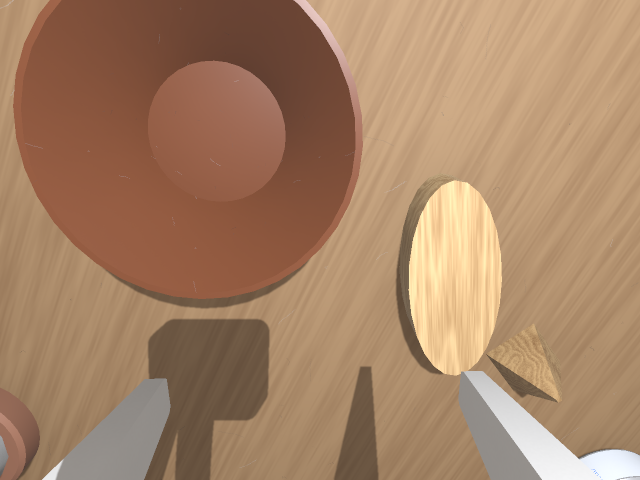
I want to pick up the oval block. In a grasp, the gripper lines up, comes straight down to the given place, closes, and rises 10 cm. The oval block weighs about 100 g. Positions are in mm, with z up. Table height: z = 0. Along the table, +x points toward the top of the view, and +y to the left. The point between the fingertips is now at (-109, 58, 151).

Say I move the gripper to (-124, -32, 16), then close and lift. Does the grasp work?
Yes.

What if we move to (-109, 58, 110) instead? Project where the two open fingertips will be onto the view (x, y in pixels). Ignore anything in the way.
(198, 331) and (428, 326)

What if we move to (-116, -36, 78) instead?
(400, 310) and (592, 306)
